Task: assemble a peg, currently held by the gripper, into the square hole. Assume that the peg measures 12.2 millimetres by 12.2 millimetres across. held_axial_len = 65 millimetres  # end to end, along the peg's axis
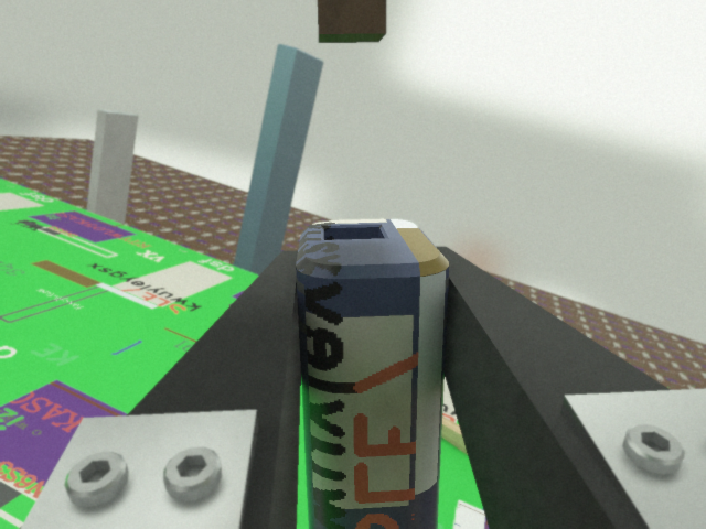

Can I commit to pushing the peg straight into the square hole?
Yes. It's lined up and straight, so guide it straight in.
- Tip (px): (350, 38)
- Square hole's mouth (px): (353, 231)
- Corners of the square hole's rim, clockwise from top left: (323, 226), (379, 224), (386, 237), (324, 239)
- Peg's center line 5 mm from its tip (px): (350, 9)
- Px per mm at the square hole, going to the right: 4.7
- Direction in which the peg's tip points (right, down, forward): [0.01, 0.96, 0.29]
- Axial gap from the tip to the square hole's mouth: 37.8 mm
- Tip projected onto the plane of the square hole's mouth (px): (353, 231)
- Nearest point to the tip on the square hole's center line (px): (350, 38)
